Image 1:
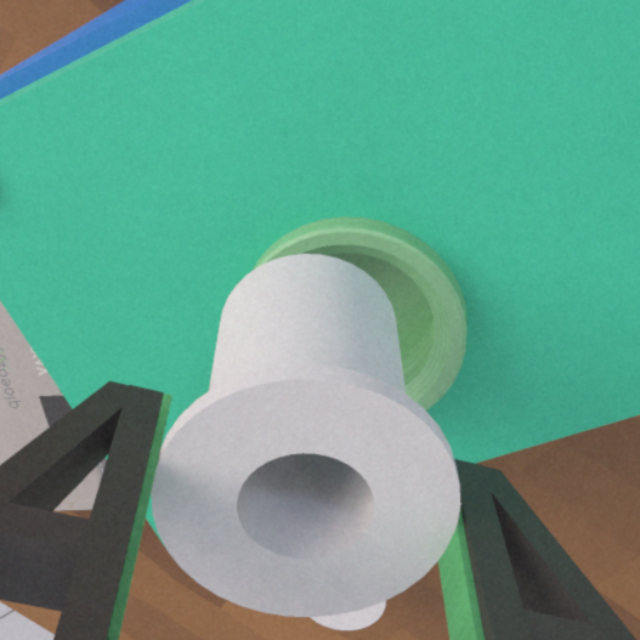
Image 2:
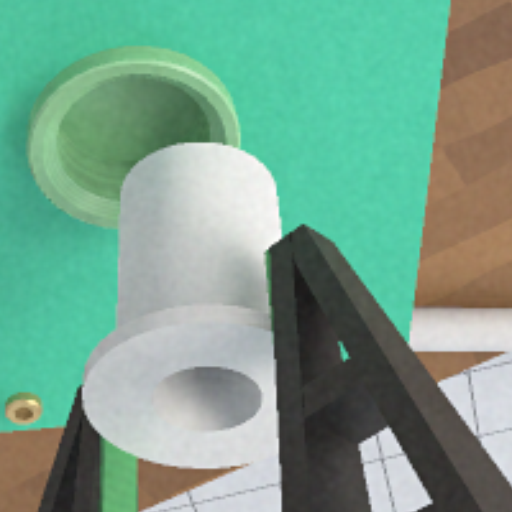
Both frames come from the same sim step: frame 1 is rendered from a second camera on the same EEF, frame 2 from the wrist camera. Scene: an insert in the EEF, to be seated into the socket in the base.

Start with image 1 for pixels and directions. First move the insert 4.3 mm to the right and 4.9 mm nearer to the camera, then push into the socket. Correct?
Not yet. That move goes the wrong way. Tilt the insert's tail end 8° to the left, pivoting on its leading end. Shift the insert 4.3 mm to the right and 4.9 mm further from the camera. Then guide it straight in.
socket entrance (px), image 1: (349, 336)
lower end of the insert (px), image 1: (308, 333)
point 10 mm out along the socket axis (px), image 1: (338, 382)
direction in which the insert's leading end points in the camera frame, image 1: [0.01, -0.54, 0.84]
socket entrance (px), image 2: (134, 150)
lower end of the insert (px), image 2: (198, 198)
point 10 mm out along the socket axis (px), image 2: (141, 203)
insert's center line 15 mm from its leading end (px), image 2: (202, 302)
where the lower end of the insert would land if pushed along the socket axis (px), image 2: (187, 144)
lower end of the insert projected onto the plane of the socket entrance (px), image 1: (322, 289)
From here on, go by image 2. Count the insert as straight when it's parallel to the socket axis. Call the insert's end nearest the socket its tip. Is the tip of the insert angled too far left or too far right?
Too far right
